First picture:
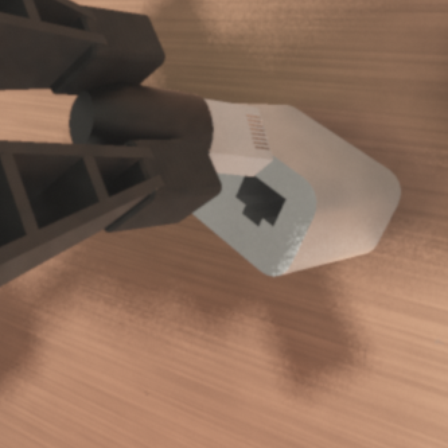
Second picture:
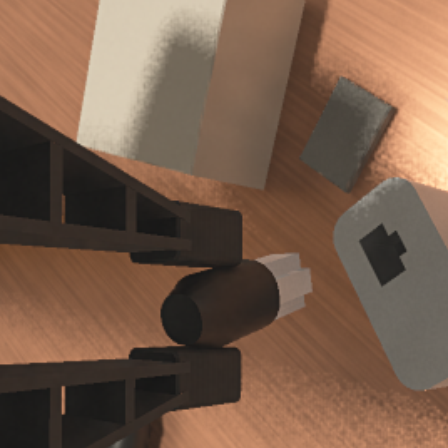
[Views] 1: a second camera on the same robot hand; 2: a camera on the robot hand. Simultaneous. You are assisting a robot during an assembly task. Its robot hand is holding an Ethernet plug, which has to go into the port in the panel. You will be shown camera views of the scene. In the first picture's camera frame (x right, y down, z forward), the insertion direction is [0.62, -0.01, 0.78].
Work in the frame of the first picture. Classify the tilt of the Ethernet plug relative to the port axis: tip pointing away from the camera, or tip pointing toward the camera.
Toward

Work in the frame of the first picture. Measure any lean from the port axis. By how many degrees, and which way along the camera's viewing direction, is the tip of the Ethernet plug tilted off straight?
13° toward the camera

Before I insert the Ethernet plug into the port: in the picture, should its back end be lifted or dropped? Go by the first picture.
Dropped

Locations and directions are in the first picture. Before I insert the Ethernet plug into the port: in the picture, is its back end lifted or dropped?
Lifted

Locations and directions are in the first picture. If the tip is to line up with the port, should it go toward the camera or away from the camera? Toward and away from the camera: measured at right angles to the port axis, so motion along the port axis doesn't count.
Away

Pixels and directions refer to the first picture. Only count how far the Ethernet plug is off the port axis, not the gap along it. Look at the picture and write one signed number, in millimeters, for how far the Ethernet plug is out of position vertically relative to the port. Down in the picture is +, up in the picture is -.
-11 mm

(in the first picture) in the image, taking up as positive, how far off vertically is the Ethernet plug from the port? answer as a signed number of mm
+11 mm

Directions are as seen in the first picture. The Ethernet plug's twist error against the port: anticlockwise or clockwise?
The twist error is clockwise.

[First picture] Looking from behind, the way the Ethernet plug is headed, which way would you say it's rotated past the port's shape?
Clockwise.
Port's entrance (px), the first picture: (260, 198)
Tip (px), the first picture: (256, 142)
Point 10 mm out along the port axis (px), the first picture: (230, 201)
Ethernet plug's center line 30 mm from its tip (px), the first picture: (119, 124)
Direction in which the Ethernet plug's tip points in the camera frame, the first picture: [0.79, 0.11, 0.61]
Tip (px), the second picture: (289, 280)
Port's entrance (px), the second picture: (381, 255)
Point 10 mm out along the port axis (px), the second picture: (356, 251)
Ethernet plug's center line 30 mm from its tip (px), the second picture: (206, 310)
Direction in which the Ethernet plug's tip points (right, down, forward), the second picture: [0.49, -0.23, 0.84]
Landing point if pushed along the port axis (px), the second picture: (326, 282)
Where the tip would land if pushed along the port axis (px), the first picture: (297, 141)

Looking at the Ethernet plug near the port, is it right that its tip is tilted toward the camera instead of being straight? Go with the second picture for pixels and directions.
No

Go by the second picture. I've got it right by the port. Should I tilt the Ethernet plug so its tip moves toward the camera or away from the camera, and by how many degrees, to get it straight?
Tip toward the camera, 10°
